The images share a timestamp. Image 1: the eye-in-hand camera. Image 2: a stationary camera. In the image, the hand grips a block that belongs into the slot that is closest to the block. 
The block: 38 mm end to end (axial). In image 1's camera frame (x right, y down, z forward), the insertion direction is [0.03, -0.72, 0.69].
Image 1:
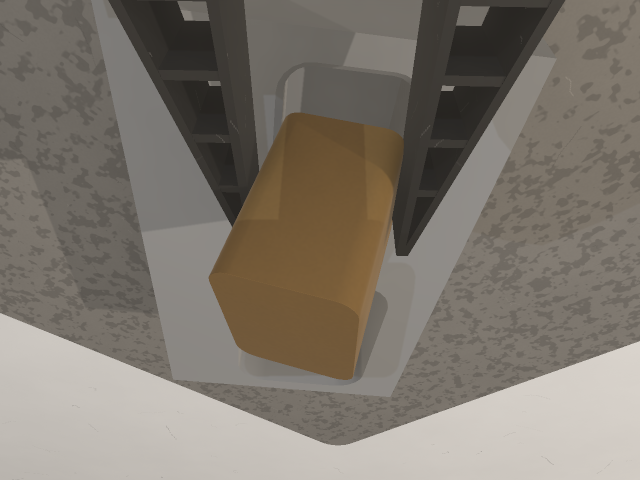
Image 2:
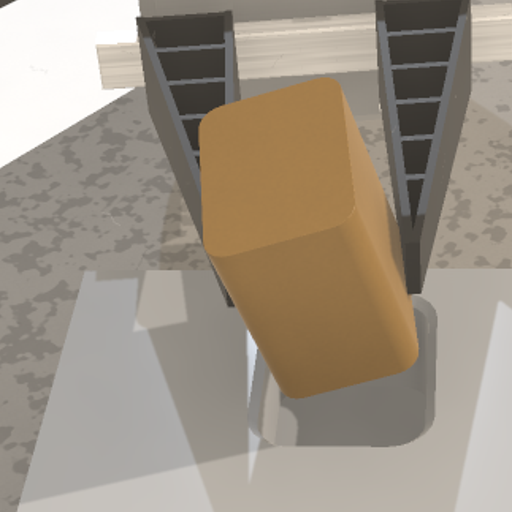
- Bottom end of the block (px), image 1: [341, 180]
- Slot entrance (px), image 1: [340, 151]
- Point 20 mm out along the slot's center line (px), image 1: [340, 207]
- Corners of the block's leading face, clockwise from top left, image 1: [281, 108], [408, 132], [389, 238], [293, 216]
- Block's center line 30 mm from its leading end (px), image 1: [301, 295]
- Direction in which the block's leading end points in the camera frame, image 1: [0.28, -0.80, 0.53]
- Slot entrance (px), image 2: [345, 365]
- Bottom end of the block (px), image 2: [342, 309]
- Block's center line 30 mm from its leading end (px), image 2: [289, 197]
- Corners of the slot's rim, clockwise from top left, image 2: [273, 297], [429, 297], [424, 440], [253, 440]
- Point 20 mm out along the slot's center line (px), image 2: [339, 278]
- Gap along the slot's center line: 12 mm
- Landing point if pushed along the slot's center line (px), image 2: [345, 362]
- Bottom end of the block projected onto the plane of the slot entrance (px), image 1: [341, 148]
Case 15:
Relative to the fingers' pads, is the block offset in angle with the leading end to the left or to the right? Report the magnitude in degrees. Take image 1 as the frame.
Right, 15°
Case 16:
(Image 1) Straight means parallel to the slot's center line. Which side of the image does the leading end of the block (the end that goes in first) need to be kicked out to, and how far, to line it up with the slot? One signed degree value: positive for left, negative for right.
15°
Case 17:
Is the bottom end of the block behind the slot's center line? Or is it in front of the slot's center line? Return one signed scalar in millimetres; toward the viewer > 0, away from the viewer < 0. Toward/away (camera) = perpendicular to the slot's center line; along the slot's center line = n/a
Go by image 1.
1
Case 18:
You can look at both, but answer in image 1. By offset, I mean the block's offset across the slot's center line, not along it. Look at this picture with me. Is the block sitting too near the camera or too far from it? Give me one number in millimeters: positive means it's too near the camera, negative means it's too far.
+1 mm
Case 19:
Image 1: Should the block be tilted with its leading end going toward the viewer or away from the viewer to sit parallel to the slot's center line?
Away
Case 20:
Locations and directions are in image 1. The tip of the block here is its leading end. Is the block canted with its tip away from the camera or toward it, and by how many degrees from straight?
Tip toward the camera, 9°
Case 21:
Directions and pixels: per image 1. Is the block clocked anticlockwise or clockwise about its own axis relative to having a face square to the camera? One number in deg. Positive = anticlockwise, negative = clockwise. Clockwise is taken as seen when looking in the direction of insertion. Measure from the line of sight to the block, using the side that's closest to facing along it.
12
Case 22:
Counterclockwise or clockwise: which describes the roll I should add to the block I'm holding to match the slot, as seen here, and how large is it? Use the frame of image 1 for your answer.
Clockwise, 6°.
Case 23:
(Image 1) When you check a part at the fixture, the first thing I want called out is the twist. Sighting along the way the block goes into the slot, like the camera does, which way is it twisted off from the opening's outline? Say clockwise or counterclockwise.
counterclockwise
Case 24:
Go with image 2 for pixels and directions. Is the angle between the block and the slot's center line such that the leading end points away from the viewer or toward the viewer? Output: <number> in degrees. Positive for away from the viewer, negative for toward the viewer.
10
